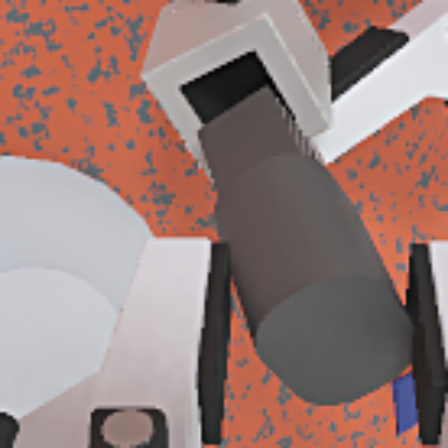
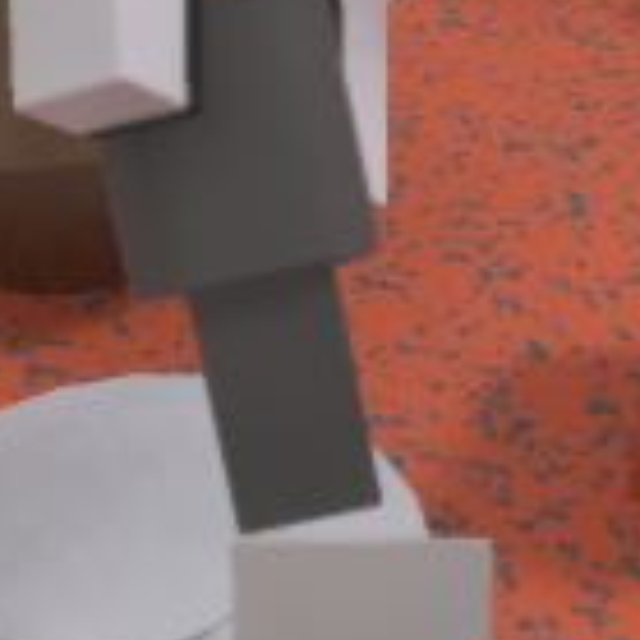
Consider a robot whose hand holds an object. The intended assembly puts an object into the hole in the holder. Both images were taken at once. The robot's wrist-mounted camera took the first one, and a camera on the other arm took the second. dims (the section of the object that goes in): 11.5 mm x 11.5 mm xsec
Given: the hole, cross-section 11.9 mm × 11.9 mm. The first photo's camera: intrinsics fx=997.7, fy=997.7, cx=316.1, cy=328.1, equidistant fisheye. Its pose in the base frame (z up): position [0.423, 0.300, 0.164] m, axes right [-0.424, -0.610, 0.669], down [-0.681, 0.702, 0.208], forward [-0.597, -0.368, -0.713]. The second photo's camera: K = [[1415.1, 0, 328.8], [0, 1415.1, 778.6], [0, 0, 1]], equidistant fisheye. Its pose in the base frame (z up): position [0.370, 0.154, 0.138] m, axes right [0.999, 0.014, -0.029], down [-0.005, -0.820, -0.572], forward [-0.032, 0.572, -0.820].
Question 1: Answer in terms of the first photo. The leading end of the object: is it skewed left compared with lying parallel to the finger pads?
Yes

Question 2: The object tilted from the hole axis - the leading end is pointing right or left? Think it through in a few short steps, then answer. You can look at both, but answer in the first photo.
Leading end at (252, 133)
30 mm back along its center line: (312, 277)
If it were straight, that would be at (243, 263)
The difference has a component of 70.5 px right
At about 8.86 px/mm, that's 70.5 / 8.86 = 8.0 mm
Its rear end leans asin(8.0 / 30) = 15° that way, so its leading end points left
Answer: Left

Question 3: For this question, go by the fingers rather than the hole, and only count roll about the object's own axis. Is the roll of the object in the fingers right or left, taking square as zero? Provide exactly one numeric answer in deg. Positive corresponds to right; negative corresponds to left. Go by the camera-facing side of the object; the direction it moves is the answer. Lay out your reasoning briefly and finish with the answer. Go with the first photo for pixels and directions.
Across its leading end, its midline runs from (219, 155) to (286, 112)
Square in the fingers, that would run from (213, 139) to (291, 127)
So it's rolled about 30° left
Answer: -30

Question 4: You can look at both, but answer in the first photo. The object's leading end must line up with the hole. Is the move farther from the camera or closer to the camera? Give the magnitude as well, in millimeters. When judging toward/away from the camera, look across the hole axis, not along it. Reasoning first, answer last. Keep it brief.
The first photo: leading end at (252, 133), hole at (237, 102)
The second photo: leading end at (307, 511), hole at (359, 538)
Let g be the gap along the axis, d the offset away from the first photo's camera, and s the offset to the right in the first photo
s ≈ 2.4 mm
In the first photo it looks 4.0 mm out along the axis: 0.46 g + 0.89 d - 0.02 s = 4.0
In the second photo it looks 2.3 mm out along the axis: 1.0 g - 0.01 d + 0.01 s = 2.3
Solving: g = 2.3 mm, d = 3.4 mm
Answer: 3.4 mm closer

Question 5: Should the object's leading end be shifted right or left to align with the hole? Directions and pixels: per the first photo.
Left

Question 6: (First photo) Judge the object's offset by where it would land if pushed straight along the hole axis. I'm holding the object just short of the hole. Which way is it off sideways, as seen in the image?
Right.

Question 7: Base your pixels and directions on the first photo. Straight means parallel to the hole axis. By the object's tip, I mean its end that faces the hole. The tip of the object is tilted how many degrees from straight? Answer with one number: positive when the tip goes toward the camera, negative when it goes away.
+4°

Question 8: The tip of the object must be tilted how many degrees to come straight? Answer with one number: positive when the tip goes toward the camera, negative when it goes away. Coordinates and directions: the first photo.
-4°

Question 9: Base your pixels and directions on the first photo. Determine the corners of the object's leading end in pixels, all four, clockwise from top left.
(198, 129), (266, 85), (305, 137), (239, 179)

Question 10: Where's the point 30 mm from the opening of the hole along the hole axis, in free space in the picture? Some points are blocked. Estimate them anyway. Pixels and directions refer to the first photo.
(224, 225)

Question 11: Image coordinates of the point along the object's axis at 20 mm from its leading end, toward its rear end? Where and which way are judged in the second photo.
(256, 271)

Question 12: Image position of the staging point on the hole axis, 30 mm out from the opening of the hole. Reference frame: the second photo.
(358, 181)

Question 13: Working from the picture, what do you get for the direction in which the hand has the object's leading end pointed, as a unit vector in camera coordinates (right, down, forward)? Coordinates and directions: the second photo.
[0.20, 0.92, 0.33]

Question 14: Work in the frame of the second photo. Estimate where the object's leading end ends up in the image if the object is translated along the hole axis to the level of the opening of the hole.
(308, 538)

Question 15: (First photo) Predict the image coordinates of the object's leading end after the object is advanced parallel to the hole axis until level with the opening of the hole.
(253, 125)
